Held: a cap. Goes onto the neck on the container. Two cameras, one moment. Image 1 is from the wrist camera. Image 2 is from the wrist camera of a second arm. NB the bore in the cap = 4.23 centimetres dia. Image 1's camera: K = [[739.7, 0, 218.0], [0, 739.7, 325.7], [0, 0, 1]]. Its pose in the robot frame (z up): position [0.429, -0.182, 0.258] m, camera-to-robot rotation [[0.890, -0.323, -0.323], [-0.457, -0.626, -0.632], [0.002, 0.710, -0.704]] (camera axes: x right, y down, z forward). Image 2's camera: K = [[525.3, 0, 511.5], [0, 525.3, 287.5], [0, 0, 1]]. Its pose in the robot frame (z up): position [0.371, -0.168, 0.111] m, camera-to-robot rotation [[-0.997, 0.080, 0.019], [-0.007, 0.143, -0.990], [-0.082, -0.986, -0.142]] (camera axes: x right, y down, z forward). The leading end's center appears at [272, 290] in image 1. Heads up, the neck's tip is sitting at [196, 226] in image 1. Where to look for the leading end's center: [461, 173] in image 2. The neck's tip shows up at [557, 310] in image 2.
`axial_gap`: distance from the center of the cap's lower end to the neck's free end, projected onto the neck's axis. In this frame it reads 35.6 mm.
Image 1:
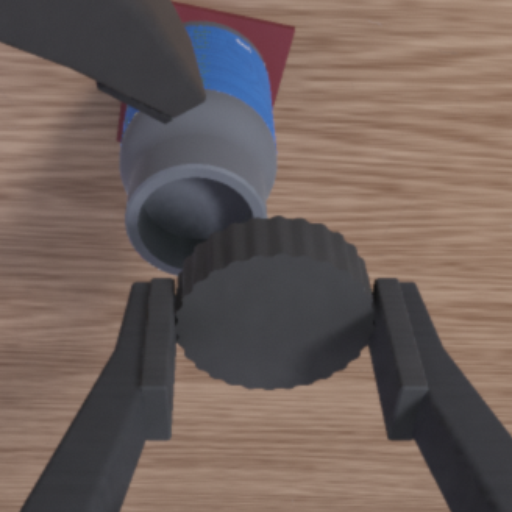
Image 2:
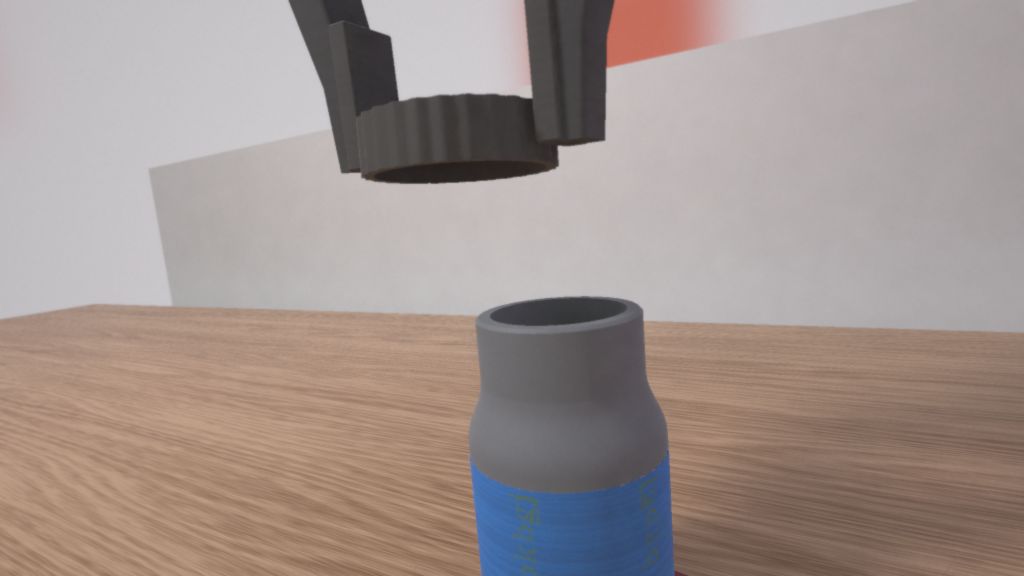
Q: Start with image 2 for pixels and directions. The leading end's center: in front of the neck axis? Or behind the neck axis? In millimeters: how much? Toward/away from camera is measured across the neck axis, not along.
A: 2.8 mm behind

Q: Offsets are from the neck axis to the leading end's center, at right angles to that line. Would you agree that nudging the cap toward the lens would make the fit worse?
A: No

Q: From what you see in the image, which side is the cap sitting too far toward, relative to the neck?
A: The left

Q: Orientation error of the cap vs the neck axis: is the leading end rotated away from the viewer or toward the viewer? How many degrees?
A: 2° toward

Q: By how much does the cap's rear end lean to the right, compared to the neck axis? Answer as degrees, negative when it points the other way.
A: 1
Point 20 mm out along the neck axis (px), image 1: [194, 272]
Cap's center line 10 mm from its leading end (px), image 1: [274, 320]
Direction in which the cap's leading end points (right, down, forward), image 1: [0.00, -0.74, 0.68]
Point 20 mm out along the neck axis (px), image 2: [551, 230]
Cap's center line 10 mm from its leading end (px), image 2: [458, 131]
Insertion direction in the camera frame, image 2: [0.08, 0.99, 0.14]
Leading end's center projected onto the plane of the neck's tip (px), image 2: [475, 315]
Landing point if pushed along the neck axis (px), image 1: [265, 206]

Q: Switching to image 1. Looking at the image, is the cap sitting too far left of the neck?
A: No

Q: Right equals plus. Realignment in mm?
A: -20.0 mm
